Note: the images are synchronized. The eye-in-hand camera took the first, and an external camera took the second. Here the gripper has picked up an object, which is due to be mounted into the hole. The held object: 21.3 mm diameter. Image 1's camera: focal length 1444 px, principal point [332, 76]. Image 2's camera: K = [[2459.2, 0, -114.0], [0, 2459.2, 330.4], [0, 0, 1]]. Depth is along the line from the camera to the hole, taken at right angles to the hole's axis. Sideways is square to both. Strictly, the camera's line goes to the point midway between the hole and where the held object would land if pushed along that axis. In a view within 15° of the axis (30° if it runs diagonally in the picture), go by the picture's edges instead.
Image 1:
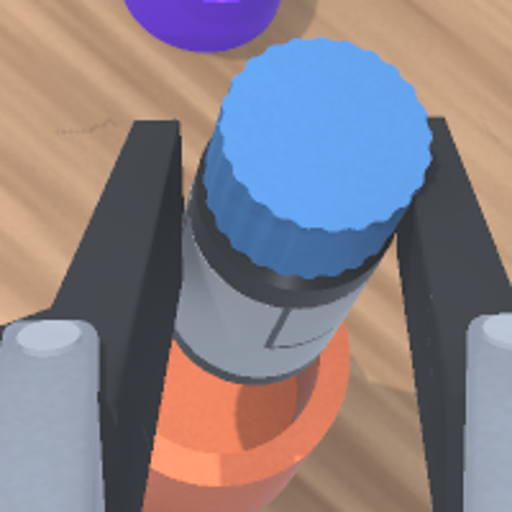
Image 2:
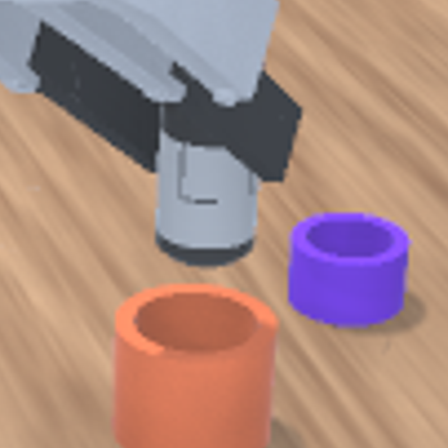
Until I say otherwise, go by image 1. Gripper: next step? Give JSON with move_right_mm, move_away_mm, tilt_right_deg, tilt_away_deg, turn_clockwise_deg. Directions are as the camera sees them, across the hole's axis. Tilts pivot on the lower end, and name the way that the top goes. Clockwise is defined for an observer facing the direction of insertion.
{"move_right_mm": -1.1, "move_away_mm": -0.5, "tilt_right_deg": 0, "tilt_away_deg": 0, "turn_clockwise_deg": 0}
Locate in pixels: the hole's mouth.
[218, 350]
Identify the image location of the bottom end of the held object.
[248, 304]
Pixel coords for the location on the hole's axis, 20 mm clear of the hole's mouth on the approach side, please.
[240, 299]
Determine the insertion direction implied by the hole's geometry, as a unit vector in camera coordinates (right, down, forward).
[-0.20, 0.47, 0.86]
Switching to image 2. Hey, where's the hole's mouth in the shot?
[195, 321]
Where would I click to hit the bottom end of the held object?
[204, 249]
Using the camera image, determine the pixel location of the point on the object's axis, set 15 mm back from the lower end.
[207, 186]
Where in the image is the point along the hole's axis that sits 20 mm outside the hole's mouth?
[199, 240]
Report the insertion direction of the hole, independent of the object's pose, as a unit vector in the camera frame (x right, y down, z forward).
[0.02, 0.87, 0.49]
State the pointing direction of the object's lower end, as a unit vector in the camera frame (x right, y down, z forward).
[0.02, 0.87, 0.49]
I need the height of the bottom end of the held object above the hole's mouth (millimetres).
18.3
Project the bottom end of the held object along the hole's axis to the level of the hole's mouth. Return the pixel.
[200, 323]
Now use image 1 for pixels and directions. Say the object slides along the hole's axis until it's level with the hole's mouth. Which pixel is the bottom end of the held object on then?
[228, 350]
